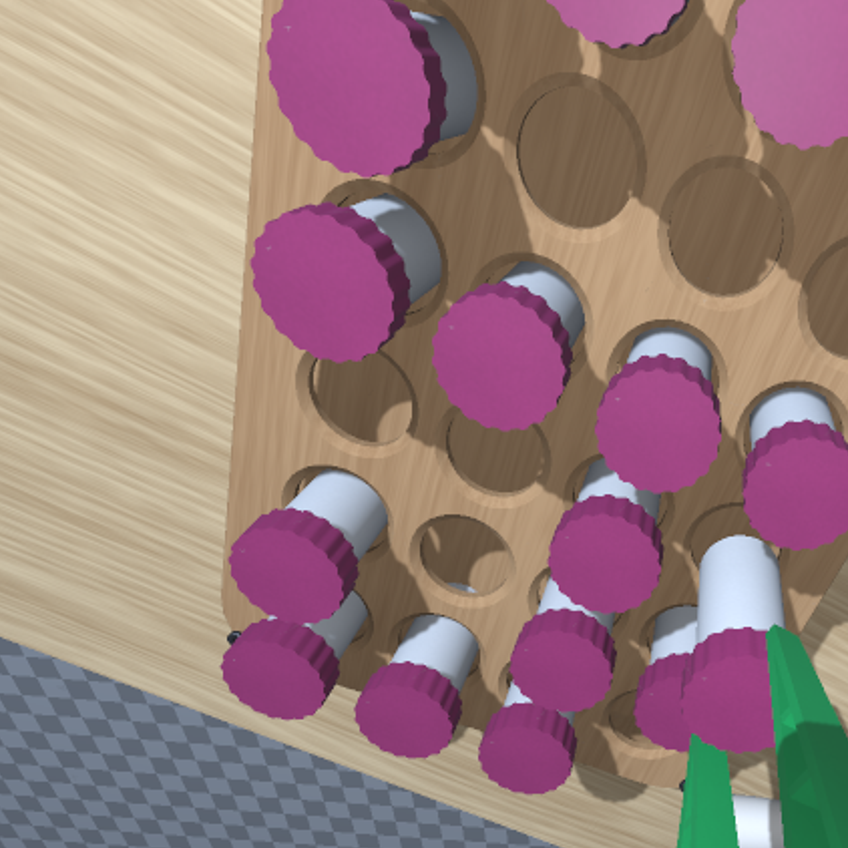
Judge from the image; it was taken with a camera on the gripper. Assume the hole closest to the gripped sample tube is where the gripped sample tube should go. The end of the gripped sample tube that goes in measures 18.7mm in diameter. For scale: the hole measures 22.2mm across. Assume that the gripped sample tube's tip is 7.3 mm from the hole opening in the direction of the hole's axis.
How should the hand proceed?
It's lined up and straight, so guide it straight in.
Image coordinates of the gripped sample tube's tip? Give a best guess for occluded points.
[739, 569]
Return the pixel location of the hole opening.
[736, 552]
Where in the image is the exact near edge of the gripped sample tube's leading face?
[738, 537]
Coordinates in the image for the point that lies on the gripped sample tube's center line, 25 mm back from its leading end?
[741, 628]
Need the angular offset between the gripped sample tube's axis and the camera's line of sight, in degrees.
29.4
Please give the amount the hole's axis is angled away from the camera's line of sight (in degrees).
28.2
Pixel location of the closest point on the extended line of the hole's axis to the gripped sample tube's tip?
[736, 567]
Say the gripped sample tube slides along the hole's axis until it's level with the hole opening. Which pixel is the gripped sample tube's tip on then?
[739, 554]
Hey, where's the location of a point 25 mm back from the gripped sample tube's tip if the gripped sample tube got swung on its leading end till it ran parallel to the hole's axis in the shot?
[741, 628]
